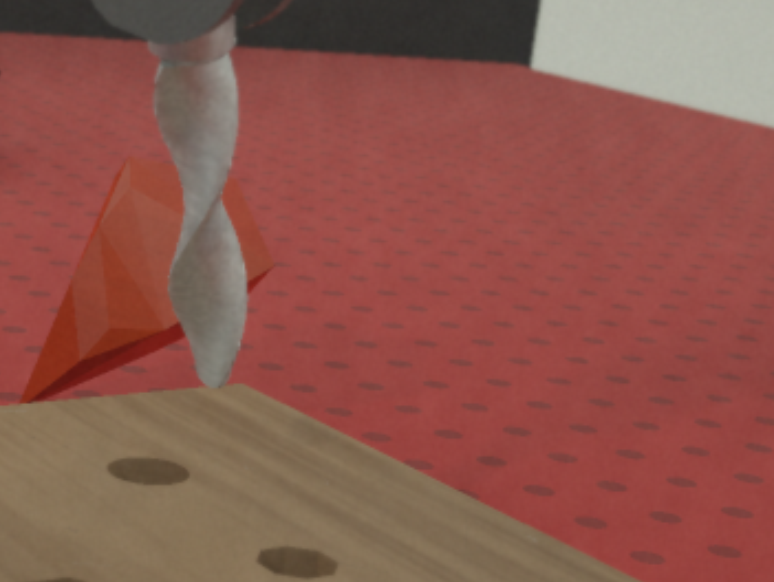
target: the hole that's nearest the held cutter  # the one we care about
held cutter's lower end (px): [212, 367]
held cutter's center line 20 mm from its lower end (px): [203, 223]
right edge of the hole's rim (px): [189, 475]
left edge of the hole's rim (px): [107, 467]
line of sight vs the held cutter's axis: 57°
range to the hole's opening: 21.8 cm
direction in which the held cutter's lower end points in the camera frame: [0.05, 0.82, 0.58]

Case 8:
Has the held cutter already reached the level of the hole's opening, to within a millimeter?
no
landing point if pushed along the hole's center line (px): [201, 477]

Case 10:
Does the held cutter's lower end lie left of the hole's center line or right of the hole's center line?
right

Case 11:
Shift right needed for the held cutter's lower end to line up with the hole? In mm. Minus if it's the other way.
-7

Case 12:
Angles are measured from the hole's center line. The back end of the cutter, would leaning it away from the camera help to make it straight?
Yes

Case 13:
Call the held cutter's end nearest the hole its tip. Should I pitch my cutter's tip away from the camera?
No.

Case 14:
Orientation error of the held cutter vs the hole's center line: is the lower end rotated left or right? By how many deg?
8° right

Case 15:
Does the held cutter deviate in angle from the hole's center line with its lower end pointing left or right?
right
